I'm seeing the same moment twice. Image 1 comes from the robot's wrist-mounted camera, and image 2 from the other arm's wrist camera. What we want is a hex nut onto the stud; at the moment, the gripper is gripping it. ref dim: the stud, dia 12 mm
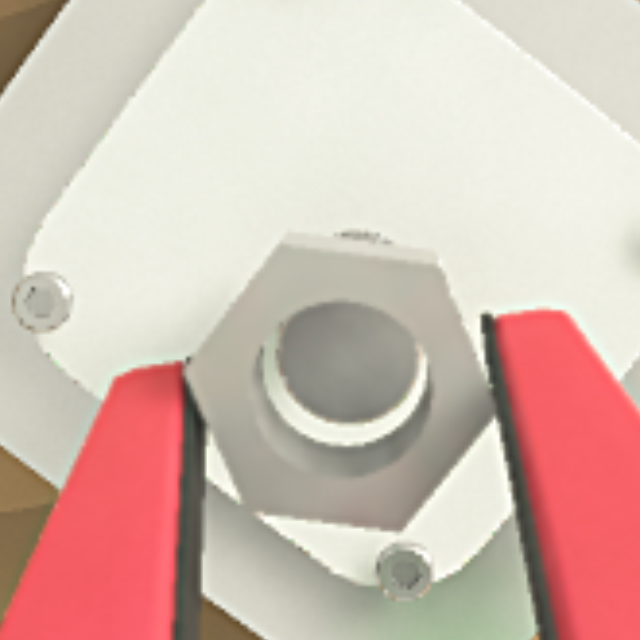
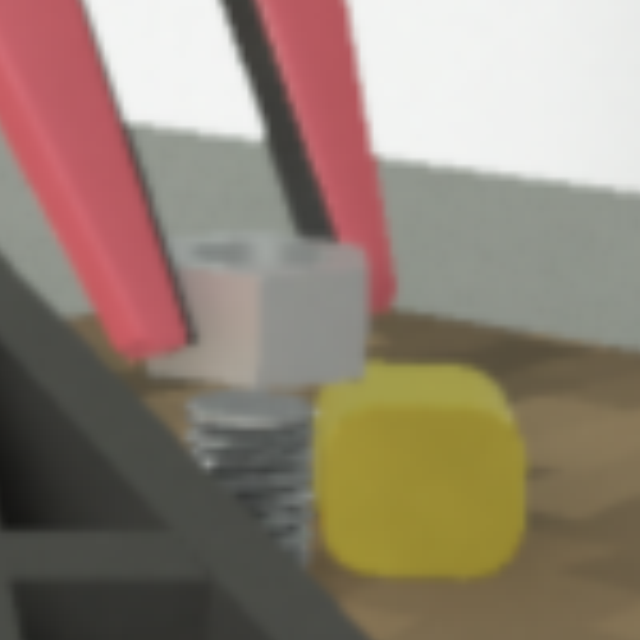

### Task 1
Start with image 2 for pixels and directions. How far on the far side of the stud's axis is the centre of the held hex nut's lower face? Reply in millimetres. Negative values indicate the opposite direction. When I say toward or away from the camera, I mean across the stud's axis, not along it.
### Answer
0
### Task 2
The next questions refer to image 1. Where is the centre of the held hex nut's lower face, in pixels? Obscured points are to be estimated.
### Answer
[344, 364]
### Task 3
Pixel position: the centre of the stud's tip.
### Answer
[349, 354]
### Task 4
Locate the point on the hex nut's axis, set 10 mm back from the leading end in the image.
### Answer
[341, 390]
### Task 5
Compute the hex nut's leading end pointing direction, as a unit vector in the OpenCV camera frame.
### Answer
[0.03, -0.24, 0.97]
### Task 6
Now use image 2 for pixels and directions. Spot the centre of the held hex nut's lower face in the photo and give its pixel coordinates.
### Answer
[253, 363]
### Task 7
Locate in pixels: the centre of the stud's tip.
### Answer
[251, 403]
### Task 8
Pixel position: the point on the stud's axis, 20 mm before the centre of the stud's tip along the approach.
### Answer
[258, 187]
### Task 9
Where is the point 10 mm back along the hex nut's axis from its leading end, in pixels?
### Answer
[257, 256]
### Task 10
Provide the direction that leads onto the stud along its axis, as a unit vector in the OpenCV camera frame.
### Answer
[0.00, 0.99, 0.17]
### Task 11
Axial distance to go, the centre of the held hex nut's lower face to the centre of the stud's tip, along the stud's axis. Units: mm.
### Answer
4 mm
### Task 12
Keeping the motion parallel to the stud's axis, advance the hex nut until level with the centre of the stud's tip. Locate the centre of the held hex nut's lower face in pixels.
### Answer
[252, 403]
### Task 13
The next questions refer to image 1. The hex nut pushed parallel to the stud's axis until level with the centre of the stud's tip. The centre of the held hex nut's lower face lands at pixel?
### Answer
[346, 356]
